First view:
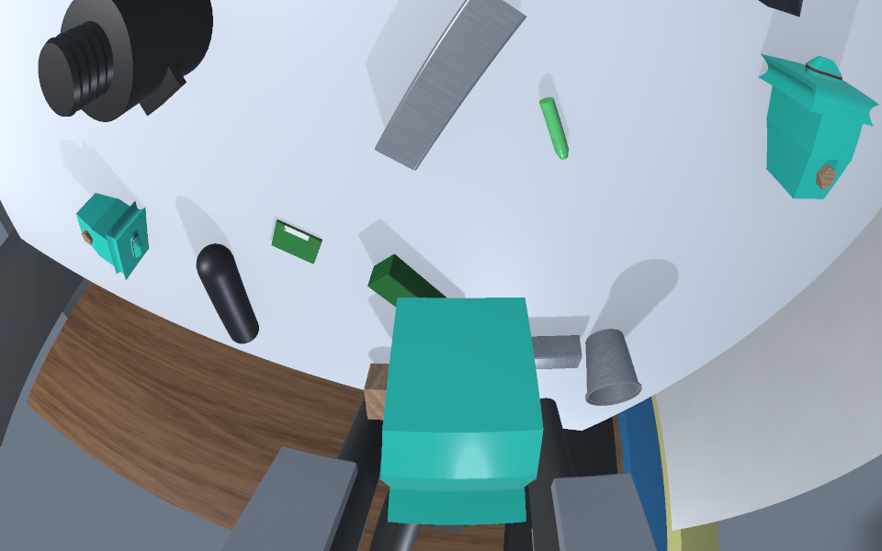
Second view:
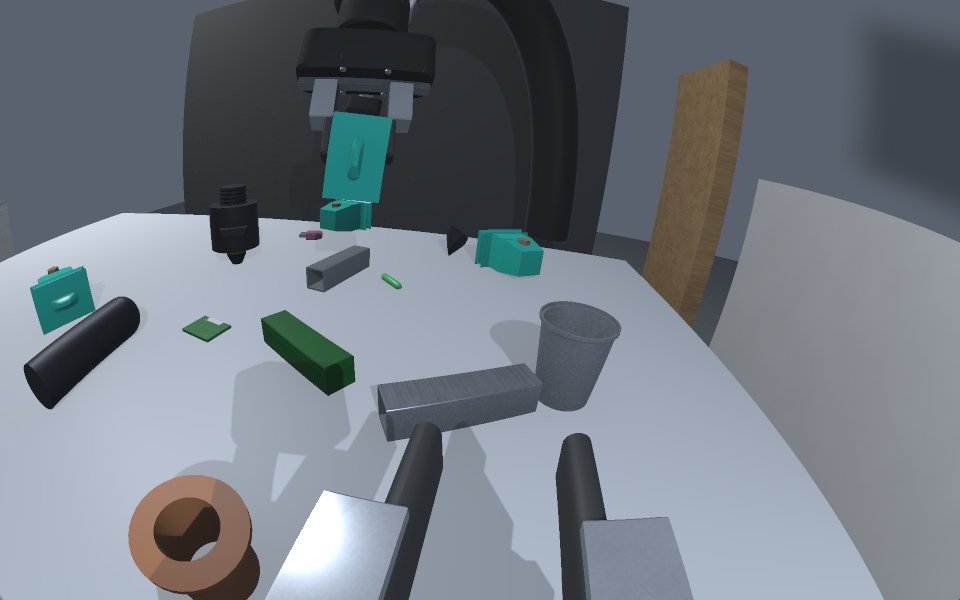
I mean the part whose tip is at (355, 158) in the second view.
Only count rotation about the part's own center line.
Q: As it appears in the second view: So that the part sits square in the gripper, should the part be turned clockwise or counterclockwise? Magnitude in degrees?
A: 5° counterclockwise
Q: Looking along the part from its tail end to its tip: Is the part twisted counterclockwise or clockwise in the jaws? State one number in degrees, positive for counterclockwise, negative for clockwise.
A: +5
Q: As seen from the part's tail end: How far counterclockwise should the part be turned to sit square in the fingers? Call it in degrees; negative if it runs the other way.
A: -5
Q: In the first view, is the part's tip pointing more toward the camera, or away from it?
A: away
